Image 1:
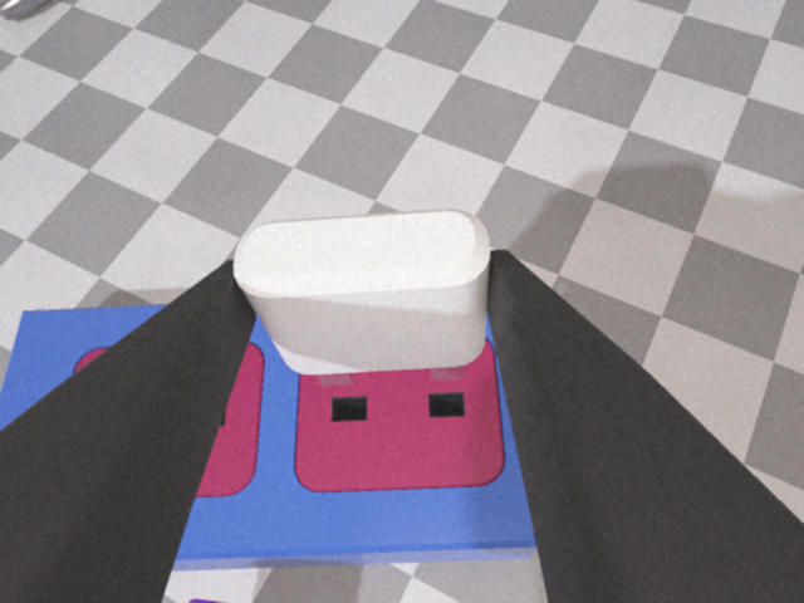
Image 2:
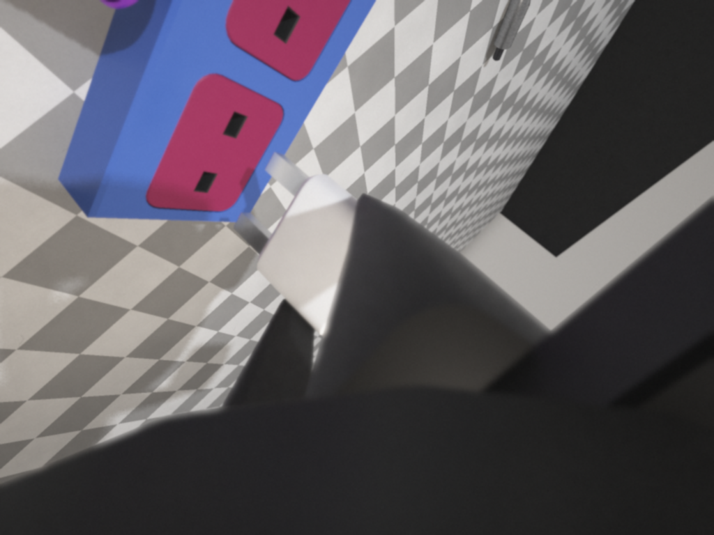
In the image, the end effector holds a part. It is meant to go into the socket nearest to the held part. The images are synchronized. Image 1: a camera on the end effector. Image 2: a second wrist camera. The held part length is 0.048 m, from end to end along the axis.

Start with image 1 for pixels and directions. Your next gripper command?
It's lined up and straight, so push it straight in.

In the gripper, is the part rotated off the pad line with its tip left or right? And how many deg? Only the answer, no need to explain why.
right, 3°
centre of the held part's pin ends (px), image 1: [392, 374]
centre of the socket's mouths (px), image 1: [397, 406]
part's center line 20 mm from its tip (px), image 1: [381, 330]
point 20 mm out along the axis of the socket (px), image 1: [391, 373]
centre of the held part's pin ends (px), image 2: [256, 191]
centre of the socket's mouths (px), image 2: [220, 154]
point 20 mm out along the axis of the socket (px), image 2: [257, 192]
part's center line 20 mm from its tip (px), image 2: [298, 230]
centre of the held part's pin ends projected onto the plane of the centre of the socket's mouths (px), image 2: [220, 155]
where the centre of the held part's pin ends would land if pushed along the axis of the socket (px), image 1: [398, 406]
